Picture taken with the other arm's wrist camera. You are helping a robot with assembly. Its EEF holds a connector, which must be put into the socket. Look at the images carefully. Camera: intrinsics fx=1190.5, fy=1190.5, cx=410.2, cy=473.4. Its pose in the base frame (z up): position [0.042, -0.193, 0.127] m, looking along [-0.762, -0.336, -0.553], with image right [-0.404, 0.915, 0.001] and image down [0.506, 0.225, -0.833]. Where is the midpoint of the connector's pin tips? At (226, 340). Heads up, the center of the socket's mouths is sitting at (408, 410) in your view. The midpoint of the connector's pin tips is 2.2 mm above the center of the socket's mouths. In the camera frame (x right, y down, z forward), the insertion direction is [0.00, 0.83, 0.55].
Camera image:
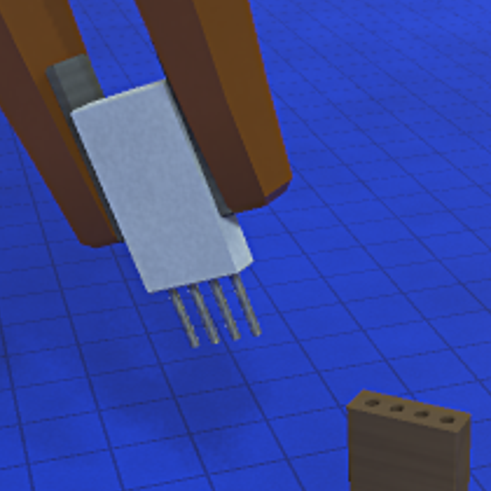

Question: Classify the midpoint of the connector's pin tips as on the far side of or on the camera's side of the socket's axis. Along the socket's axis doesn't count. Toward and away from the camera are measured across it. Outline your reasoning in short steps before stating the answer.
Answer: Bottom at (226, 340), socket at (408, 410)
Gap along the axis ≈ 2.2 mm
Pushed straight in, it lands at (227, 354)
Its miss has a component of 63.6 px away from the camera
Scale that way ≈ 3.63 px/mm
Offset = 63.6 / 3.63 = 17.5 mm
Answer: far side
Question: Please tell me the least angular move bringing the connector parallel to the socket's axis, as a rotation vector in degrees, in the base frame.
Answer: [-20, 0, 0]
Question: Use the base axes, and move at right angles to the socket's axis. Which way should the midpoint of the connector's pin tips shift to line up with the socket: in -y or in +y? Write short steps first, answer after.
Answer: Move right ≈ 23.8 mm, along [-0.49, 0.87, 0.00]
Move away from the camera ≈ -17.5 mm, along [-0.87, -0.49, 0.00]
y: 23.8 × 0.87 + -17.5 × -0.49 = 29.3 mm
Answer: +y
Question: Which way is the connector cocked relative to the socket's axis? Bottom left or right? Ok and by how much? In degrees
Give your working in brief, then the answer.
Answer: Bottom at (226, 340)
30 mm back along its center line: (139, 128)
If it were straight, that would be at (205, 124)
The difference has a component of 71.1 px left
At about 8.0 px/mm, that's 71.1 / 8.0 = 8.9 mm
Its top leans asin(8.9 / 30) = 17° that way, so its bottom points right
Answer: right, 17°
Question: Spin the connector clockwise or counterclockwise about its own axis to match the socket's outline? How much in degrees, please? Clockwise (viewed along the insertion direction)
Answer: clockwise, 4°
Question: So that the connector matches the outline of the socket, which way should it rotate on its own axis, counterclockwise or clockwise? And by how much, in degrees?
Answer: clockwise, 4°
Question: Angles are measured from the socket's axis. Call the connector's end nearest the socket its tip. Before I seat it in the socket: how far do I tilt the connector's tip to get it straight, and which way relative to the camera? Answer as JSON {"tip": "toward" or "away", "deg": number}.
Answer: {"tip": "away", "deg": 10}
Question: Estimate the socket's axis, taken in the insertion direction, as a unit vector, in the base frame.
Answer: [0.00, 0.00, -1.00]
